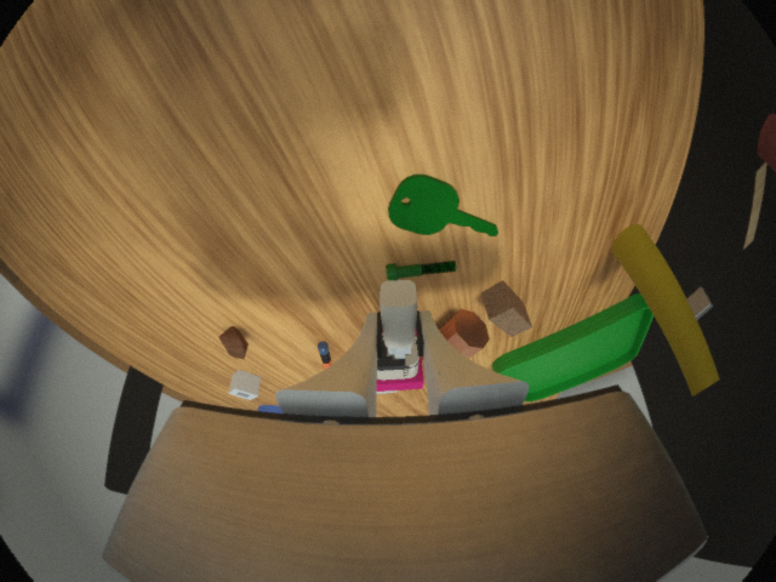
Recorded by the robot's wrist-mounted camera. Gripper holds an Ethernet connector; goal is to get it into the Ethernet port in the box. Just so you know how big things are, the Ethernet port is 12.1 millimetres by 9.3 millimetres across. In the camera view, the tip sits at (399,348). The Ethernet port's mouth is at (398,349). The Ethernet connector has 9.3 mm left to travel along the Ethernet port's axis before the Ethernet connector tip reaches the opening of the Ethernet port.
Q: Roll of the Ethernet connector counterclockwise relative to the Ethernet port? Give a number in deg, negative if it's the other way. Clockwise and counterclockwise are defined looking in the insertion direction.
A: -2.0

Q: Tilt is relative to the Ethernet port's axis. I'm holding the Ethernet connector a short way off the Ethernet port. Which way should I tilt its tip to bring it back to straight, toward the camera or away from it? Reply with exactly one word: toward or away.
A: toward

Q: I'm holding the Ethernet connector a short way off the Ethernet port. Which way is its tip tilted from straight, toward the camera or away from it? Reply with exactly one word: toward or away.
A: away

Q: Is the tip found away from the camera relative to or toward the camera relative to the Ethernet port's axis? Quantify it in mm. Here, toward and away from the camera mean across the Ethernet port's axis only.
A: 4 mm toward

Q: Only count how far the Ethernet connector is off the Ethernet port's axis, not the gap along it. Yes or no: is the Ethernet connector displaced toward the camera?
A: Yes
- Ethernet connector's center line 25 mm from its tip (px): (399,327)
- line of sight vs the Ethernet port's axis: 26.7°
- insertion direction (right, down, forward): [0.04, 0.62, 0.78]
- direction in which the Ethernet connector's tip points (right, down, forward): [0.04, 0.55, 0.83]
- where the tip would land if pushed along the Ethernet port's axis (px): (399,356)
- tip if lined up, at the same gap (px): (398,341)
